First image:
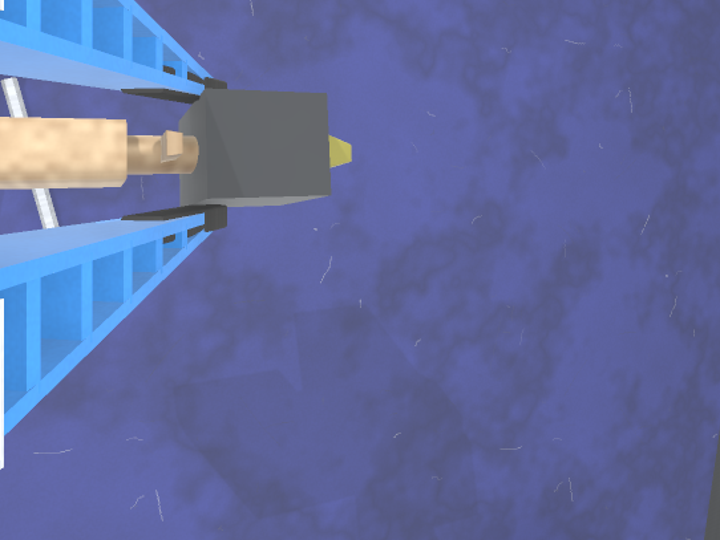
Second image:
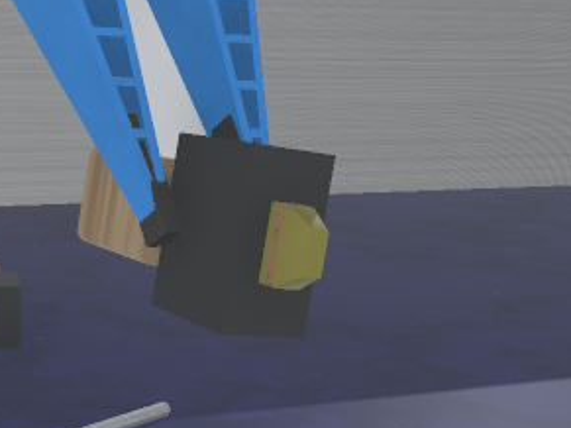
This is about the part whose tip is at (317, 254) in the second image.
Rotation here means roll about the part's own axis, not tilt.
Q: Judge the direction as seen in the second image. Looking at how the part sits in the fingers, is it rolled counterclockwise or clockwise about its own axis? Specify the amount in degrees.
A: 7.1° clockwise
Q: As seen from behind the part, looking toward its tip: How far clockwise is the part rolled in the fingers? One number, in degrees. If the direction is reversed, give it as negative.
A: -7.1
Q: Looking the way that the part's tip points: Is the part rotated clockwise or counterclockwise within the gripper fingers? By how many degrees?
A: 7.1° counterclockwise
